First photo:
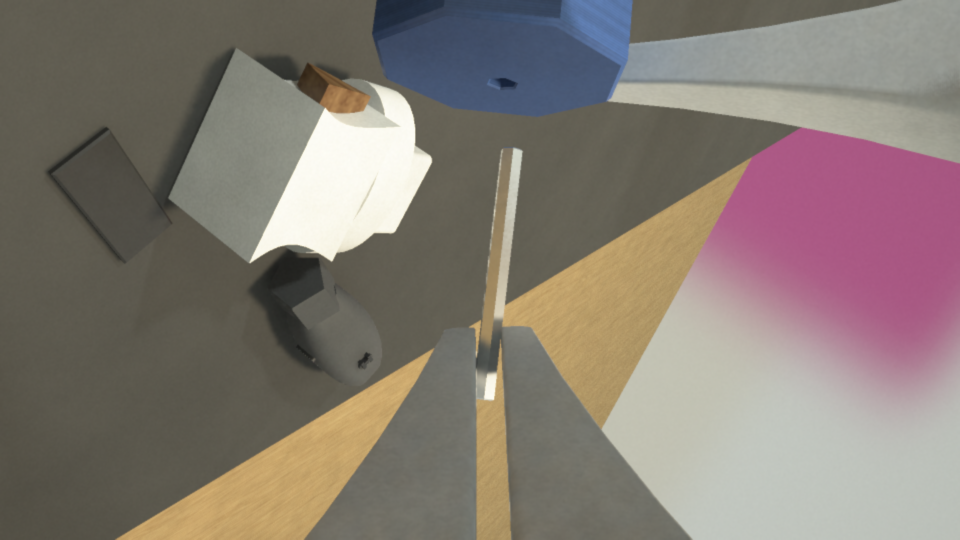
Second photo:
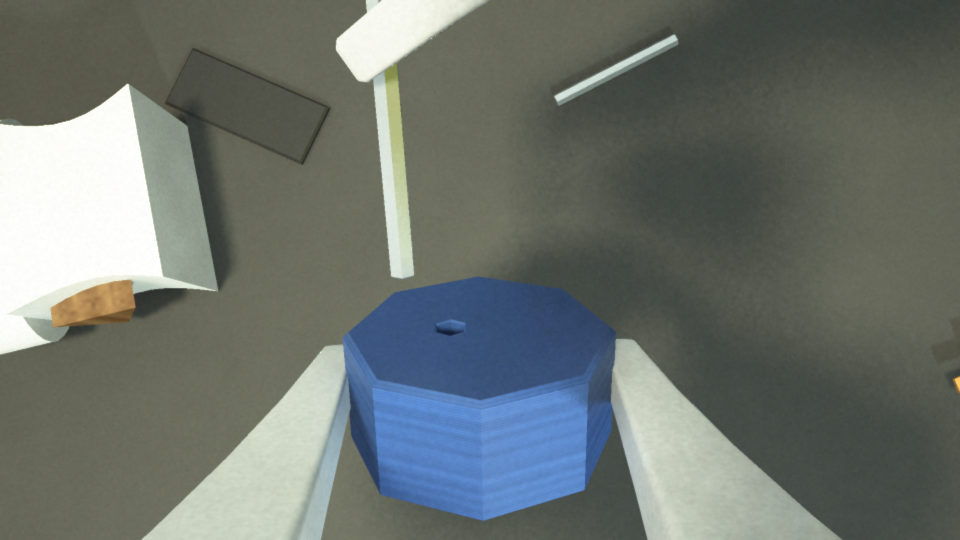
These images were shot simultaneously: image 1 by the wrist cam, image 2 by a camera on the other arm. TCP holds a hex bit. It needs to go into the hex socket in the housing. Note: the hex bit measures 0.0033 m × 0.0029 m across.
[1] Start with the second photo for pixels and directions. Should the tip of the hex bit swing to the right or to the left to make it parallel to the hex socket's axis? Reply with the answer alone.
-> Left

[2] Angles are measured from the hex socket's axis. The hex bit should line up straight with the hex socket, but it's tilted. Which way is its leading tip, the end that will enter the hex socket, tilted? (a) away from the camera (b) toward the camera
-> b

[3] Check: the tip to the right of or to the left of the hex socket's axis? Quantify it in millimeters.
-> 6 mm left

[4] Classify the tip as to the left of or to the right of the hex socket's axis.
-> Left

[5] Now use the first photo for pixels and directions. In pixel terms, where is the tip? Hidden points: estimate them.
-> (511, 149)

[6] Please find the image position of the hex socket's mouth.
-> (502, 84)

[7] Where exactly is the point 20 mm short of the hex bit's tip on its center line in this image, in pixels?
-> (495, 286)

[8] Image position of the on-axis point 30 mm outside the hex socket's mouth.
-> (480, 295)

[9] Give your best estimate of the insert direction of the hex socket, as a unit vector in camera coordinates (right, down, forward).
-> [0.10, -0.98, 0.17]

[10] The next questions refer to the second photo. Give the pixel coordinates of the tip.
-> (403, 274)

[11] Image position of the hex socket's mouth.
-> (450, 327)

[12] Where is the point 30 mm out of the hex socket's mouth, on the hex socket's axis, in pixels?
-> (442, 98)

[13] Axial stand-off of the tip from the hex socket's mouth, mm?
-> 8 mm

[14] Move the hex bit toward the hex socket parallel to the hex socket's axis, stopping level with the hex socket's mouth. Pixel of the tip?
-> (406, 328)

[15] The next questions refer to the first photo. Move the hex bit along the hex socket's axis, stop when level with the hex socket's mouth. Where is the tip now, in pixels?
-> (517, 99)
